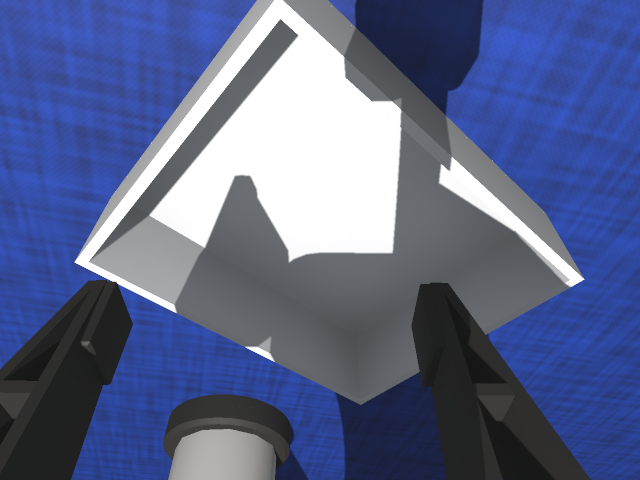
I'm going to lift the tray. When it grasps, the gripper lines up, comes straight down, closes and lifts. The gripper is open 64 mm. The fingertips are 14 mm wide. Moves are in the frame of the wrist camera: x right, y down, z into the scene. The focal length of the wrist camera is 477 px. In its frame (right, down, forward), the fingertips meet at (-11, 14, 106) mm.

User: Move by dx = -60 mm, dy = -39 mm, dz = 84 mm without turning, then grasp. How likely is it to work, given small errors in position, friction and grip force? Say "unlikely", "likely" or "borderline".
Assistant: likely

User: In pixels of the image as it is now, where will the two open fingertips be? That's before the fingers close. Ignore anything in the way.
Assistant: (60, 177) and (221, 179)

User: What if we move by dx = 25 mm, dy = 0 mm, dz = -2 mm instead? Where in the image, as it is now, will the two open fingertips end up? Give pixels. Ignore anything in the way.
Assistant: (237, 303) and (530, 306)

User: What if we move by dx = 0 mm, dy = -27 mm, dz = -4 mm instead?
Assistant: (118, 178) and (418, 181)

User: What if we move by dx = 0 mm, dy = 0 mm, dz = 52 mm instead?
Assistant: (189, 283) and (383, 284)

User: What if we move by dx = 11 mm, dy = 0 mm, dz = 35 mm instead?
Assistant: (211, 287) and (427, 288)

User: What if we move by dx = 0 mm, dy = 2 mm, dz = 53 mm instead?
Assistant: (191, 288) and (383, 290)

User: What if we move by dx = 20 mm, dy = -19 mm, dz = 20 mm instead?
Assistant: (232, 221) and (476, 223)
